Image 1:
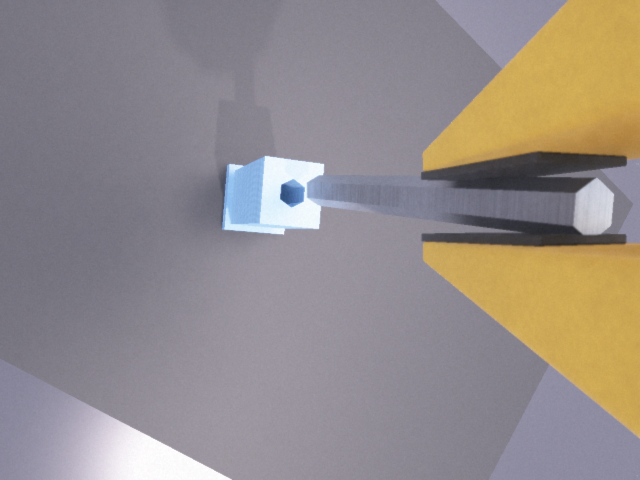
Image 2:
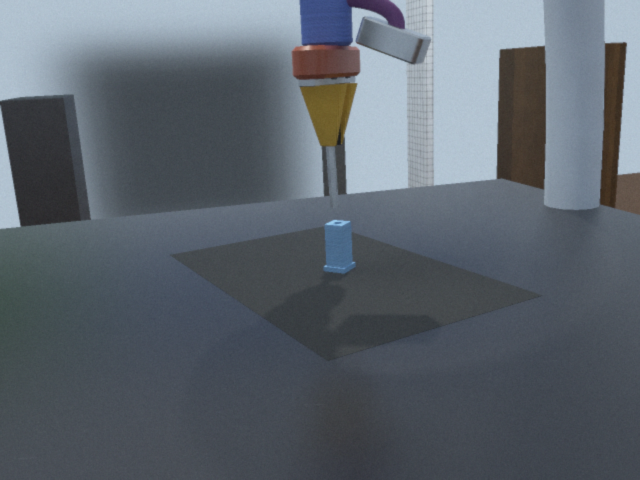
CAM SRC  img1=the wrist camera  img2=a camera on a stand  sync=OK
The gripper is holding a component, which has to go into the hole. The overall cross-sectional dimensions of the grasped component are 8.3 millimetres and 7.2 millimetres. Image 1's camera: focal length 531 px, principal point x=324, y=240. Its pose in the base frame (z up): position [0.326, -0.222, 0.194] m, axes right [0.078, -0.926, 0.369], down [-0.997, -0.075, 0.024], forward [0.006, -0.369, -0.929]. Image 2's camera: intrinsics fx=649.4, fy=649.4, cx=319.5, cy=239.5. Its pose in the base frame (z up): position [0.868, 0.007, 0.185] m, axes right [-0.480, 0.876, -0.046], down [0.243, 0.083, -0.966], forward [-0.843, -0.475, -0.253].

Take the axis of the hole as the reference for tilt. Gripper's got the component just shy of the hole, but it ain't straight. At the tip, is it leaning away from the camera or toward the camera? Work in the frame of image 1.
Toward

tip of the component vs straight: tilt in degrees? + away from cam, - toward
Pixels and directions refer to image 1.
-3.1°

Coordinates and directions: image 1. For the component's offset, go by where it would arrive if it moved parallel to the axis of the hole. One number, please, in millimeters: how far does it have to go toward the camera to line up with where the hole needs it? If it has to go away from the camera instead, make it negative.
+3 mm

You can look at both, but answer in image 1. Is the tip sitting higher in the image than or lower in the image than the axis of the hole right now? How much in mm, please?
lower, 1 mm

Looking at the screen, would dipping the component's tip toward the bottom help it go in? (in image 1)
Yes

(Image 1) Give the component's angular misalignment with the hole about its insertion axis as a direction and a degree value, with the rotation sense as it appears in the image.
anticlockwise 5.4 deg

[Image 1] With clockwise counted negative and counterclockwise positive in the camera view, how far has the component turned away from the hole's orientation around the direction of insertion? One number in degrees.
+5.4°
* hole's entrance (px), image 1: x=292, y=193
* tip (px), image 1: x=318, y=190
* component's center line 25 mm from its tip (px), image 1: x=365, y=193
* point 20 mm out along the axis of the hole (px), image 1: x=316, y=188
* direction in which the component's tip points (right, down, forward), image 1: [-0.43, -0.12, 0.89]
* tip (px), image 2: x=334, y=207
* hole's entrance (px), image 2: x=337, y=222
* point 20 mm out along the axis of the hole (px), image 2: x=337, y=202
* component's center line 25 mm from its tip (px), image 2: x=332, y=181
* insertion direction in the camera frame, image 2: [0.05, 0.97, 0.25]
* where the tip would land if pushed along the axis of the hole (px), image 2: x=335, y=222
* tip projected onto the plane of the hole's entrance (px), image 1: x=301, y=193

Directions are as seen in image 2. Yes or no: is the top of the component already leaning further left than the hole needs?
yes

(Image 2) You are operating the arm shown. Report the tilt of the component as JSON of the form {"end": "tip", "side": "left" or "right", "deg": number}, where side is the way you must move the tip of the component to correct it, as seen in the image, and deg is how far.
{"end": "tip", "side": "left", "deg": 1.8}
